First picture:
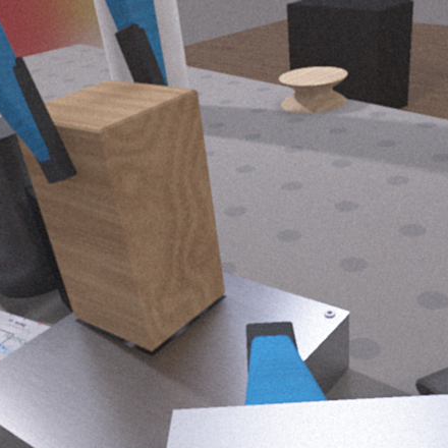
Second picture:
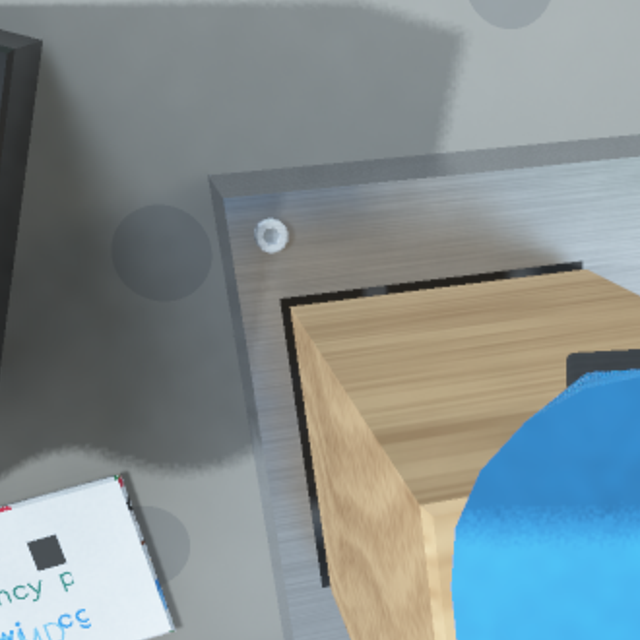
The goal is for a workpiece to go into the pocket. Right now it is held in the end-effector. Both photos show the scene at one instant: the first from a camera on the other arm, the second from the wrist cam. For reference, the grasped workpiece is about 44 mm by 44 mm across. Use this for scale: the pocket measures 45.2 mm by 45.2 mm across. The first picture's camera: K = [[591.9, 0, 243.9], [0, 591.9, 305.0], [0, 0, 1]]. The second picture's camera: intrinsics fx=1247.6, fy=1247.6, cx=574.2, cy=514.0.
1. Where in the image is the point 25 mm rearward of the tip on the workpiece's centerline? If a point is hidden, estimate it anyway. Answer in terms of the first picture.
(139, 253)
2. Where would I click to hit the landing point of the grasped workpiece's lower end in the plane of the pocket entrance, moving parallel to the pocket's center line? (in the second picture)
(454, 427)
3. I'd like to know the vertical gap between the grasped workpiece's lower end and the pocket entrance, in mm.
1.5 mm
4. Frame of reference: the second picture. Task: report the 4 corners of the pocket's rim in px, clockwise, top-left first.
(279, 298), (582, 260), (596, 535), (322, 587)
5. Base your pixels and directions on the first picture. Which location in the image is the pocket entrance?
(151, 308)
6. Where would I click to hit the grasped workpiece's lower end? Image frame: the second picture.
(456, 430)
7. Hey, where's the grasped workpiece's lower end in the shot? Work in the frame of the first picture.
(151, 306)
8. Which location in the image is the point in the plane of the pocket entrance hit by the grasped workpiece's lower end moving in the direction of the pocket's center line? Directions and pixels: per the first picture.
(151, 309)
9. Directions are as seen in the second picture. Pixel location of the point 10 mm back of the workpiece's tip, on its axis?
(473, 450)
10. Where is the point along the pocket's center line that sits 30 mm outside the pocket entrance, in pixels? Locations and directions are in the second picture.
(506, 491)
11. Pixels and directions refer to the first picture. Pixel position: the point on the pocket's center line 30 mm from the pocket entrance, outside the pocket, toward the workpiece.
(136, 245)
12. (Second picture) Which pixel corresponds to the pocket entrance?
(450, 426)
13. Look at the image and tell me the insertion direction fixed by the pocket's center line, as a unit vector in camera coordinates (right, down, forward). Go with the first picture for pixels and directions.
[0.10, 0.82, 0.57]
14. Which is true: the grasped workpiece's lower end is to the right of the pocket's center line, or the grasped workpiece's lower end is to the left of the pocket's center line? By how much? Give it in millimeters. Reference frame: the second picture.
right, 0.5 mm
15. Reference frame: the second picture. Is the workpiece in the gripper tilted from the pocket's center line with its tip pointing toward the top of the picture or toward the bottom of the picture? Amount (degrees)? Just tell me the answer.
0°
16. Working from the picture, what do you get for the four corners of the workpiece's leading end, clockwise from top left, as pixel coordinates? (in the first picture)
(78, 317), (150, 269), (222, 294), (151, 350)
